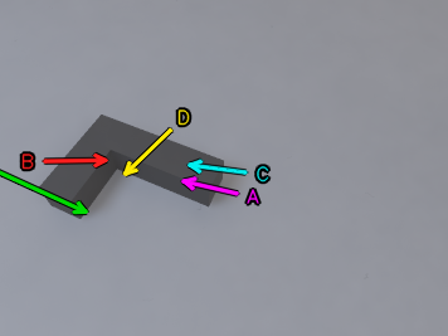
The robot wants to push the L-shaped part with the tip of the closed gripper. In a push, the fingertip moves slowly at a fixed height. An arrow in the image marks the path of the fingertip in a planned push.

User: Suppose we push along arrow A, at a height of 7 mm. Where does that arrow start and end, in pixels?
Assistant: From [236, 193] to [184, 181]

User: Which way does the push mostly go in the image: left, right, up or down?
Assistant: left

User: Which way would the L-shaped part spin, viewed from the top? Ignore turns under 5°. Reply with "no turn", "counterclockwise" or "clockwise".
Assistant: no turn
